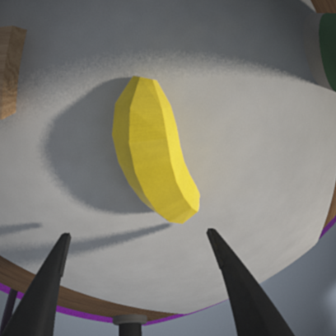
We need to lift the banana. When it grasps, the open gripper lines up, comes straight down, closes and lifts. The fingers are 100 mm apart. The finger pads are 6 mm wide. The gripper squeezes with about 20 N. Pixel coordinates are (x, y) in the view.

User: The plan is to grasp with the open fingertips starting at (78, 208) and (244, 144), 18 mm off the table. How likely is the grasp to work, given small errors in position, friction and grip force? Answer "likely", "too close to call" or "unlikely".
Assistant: too close to call
